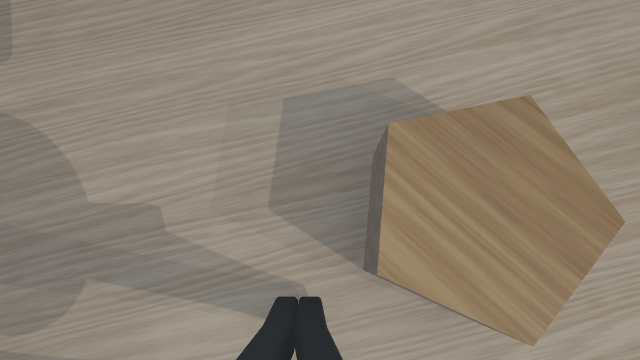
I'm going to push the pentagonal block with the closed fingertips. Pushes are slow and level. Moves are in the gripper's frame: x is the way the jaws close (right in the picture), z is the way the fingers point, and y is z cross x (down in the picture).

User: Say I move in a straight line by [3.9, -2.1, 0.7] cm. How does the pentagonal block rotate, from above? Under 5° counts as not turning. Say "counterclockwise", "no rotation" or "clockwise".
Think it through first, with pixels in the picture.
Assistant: The push goes from [298, 311] to [392, 254].
In the picture, it goes mostly right.
The center of mass is at [466, 214]. Projected to the push's height, it's at [452, 218].
The push's line passes through the center of mass.
Pushing right, through the center of mass, slides it with almost no turn.
Answer: no rotation

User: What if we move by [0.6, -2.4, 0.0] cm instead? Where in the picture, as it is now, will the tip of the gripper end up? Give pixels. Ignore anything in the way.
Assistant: [313, 253]

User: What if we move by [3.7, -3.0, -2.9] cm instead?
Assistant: [410, 264]
